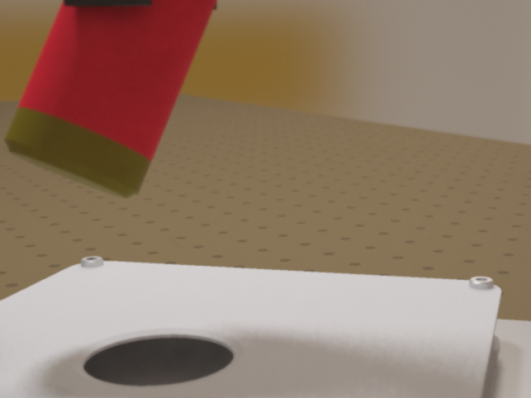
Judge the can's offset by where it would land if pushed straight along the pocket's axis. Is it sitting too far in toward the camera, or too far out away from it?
Too far out away from it
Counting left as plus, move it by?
-16 mm
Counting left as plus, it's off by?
16 mm
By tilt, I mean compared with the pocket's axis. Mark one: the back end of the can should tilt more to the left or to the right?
left
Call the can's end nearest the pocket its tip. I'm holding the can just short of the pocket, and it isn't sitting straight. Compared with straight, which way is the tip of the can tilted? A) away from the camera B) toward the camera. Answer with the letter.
B
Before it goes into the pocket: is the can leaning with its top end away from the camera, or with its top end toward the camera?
away
